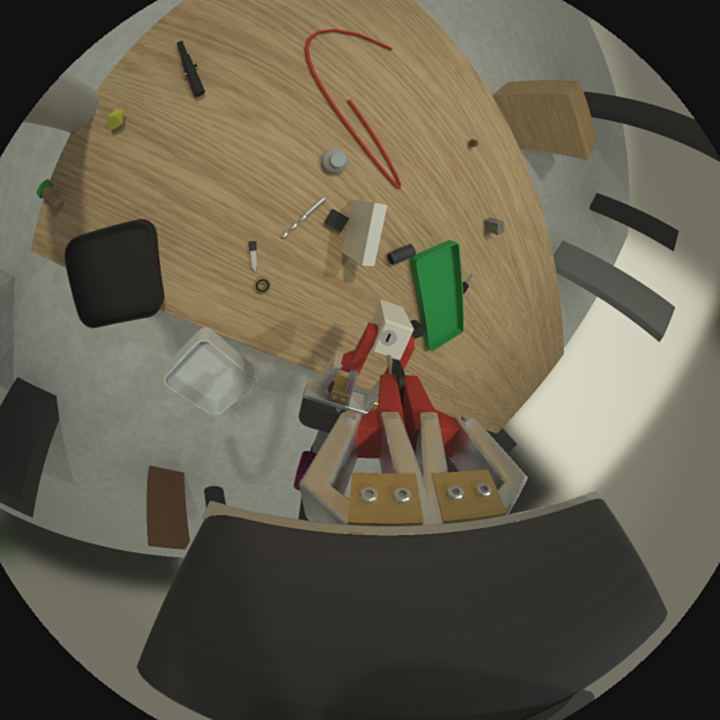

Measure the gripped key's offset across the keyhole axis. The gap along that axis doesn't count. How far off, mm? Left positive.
2.6 mm

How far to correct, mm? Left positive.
-2.6 mm

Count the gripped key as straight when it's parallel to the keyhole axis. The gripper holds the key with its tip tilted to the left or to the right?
The tip is tilted to the left.

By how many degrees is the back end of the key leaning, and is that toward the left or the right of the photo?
3.5°, toward the right.

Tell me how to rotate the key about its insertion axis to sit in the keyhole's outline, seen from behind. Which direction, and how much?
Clockwise, 17.5 degrees

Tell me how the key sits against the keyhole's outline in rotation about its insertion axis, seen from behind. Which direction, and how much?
Counterclockwise, 17.5 degrees

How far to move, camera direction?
2.9 mm toward the camera.
